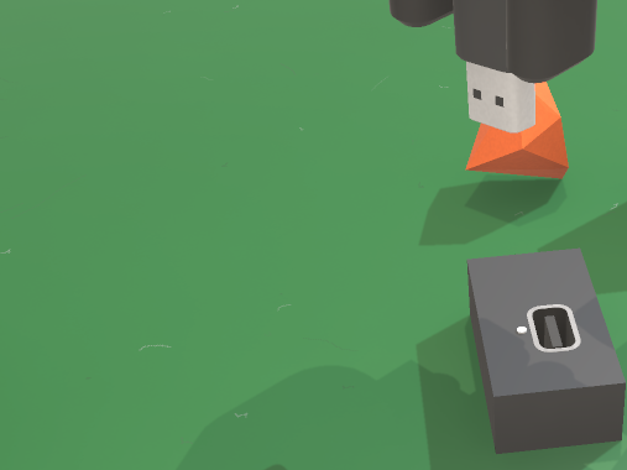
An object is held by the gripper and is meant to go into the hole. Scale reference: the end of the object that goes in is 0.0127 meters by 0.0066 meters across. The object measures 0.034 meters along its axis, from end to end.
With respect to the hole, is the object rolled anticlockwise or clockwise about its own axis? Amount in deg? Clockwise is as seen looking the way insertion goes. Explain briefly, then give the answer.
Across its lower end, its midline runs from [489, 126] to [514, 115]
Matched to the hole, that would run from [484, 122] to [519, 119]
So it's rolled about 38° anticlockwise
Final answer: Anticlockwise, 38°

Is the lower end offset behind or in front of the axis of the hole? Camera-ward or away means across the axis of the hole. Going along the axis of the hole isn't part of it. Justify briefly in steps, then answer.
Lower end at [502, 121], hole at [553, 327]
Gap along the axis ≈ 39.1 mm
Pushed straight in, it lands at [506, 296]
Its miss has a component of 31.9 px away from the viewer
Scale that way ≈ 2.91 px/mm
Offset = 31.9 / 2.91 = 11.0 mm
Final answer: Behind

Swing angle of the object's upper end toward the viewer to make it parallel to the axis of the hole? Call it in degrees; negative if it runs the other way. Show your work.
If it were straight, the object would be seen about 64° from end-on
It's seen about 68° from end-on
Its upper end leans 68 - 64 = 4° away from the viewer, so its lower end points toward the viewer
Final answer: 4

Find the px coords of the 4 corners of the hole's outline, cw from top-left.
[530, 309], [565, 306], [577, 346], [540, 350]

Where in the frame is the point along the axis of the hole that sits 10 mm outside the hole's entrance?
[553, 286]

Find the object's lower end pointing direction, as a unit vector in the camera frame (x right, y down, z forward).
[0.05, 0.78, 0.62]
